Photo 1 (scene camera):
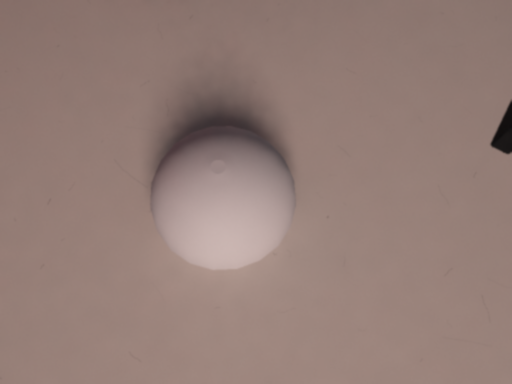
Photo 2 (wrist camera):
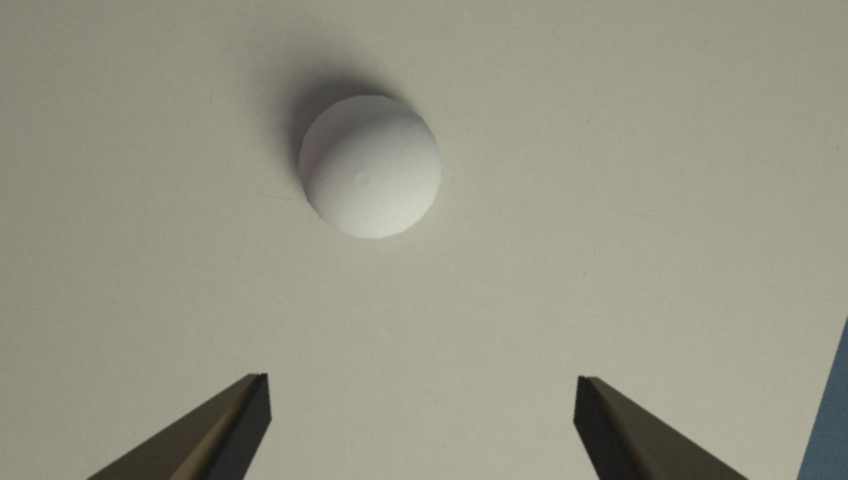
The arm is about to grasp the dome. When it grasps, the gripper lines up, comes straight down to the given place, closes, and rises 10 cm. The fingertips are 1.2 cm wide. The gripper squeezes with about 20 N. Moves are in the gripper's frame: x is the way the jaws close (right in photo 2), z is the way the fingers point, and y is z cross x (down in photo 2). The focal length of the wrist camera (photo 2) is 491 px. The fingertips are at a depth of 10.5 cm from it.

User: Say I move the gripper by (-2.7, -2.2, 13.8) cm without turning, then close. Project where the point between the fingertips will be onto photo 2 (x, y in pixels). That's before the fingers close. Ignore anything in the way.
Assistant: (366, 184)

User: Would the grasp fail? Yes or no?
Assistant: Yes

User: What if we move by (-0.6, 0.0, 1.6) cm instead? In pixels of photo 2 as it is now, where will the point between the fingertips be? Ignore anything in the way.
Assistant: (398, 358)

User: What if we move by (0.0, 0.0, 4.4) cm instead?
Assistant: (422, 311)
